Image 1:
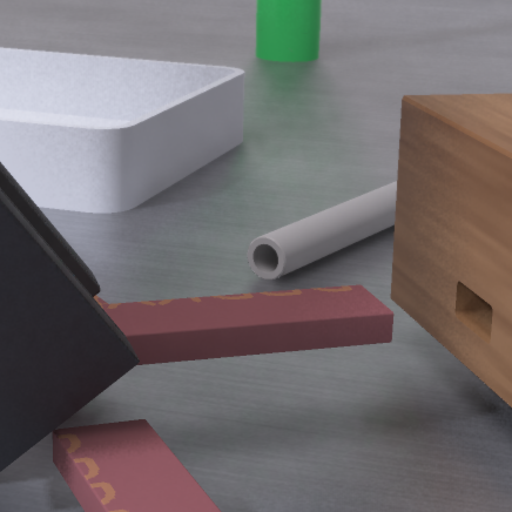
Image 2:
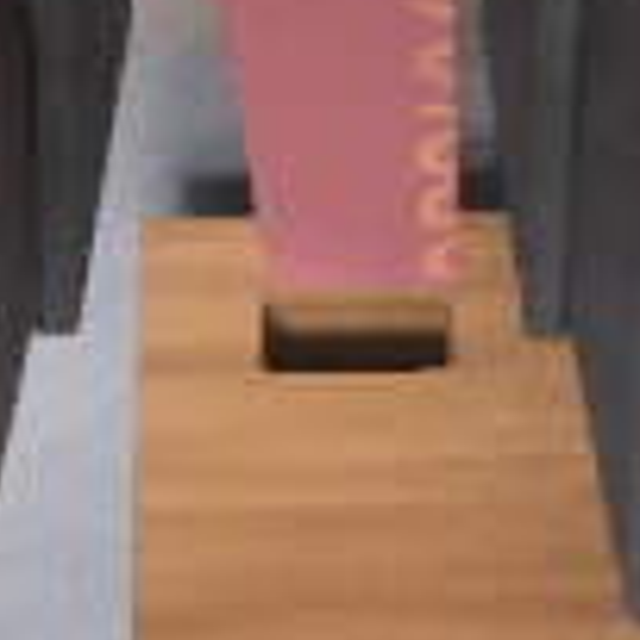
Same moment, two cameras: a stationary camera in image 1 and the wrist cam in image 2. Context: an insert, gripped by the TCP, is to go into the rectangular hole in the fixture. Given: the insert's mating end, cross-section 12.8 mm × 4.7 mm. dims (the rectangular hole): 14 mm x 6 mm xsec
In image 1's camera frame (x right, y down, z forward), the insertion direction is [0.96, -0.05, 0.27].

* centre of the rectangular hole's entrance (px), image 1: [473, 311]
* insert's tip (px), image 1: [375, 313]
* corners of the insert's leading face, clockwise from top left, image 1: [360, 284], [393, 312], [391, 343], [358, 313]
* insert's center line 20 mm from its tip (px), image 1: [248, 323]
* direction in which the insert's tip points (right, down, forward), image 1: [0.94, -0.07, 0.33]
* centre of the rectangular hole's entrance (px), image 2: [356, 333]
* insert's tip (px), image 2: [364, 255]
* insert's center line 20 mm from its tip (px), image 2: [352, 124]
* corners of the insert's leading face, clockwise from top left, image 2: [270, 224], [458, 222], [460, 287], [269, 289]
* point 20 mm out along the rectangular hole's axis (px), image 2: [366, 219]
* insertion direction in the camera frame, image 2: [-0.03, 0.52, 0.85]
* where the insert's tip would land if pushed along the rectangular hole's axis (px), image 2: [356, 342]
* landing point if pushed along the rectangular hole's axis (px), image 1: [473, 307]
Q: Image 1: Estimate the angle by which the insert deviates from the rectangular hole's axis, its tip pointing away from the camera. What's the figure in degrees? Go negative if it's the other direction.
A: 4
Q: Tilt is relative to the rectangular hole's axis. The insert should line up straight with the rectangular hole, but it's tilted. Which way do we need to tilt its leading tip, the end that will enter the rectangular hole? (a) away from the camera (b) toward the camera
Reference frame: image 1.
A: b
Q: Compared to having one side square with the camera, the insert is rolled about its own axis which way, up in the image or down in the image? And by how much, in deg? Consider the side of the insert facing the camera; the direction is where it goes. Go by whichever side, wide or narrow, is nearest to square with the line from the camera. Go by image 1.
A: 22° down
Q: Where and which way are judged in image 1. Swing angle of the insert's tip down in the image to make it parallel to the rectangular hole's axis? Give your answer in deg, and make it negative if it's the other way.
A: 1
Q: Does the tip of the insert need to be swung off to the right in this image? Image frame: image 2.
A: No.
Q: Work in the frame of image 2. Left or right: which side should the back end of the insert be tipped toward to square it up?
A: Right
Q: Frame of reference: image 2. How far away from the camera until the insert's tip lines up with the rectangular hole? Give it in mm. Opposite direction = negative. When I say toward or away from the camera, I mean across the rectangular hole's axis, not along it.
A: 0.7
